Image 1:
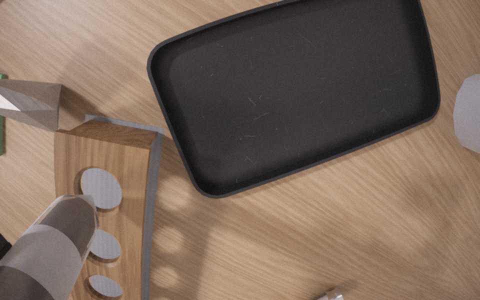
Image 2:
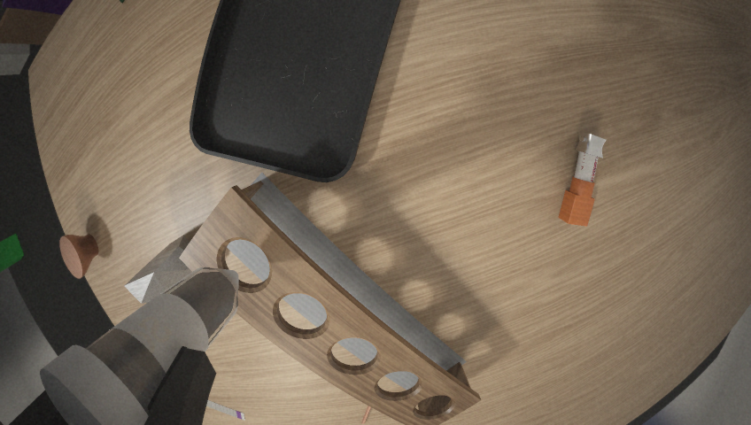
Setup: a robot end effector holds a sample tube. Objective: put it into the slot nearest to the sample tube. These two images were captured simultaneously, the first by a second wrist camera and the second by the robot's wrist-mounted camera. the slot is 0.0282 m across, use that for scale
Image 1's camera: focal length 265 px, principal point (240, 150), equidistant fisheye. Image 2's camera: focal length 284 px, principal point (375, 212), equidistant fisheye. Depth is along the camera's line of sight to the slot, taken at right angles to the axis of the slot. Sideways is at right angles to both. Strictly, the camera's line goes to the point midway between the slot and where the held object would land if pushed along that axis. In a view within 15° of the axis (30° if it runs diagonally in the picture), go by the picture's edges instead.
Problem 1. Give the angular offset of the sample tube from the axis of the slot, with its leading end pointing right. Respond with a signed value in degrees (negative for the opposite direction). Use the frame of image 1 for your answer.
-1
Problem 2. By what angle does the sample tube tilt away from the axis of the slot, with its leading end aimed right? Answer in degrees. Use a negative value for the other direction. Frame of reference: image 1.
-1
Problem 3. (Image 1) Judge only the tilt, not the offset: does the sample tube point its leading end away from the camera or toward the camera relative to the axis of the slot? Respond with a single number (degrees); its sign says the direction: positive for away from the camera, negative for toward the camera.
6
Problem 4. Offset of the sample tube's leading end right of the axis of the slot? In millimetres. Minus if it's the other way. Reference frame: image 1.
-1.4
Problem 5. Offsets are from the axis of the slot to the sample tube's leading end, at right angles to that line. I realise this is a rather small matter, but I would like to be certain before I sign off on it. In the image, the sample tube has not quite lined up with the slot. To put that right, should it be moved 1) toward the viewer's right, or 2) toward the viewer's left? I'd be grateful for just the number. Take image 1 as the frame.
1
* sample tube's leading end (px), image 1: (88, 200)
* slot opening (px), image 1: (97, 192)
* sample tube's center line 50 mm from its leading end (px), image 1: (50, 254)
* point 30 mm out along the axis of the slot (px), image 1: (76, 220)
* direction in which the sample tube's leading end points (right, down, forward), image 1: [-0.20, -0.24, 0.95]
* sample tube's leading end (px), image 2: (233, 276)
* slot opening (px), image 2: (243, 266)
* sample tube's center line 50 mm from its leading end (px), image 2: (177, 327)
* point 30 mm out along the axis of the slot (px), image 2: (218, 295)
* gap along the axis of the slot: 10.7 mm
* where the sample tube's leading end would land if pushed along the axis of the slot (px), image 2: (241, 266)
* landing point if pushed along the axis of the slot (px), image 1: (95, 191)
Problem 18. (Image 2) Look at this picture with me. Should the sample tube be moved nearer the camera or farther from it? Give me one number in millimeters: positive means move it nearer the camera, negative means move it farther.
+1.1 mm
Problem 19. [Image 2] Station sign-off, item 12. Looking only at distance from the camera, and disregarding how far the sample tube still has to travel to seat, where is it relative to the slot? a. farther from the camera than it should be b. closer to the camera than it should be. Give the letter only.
a
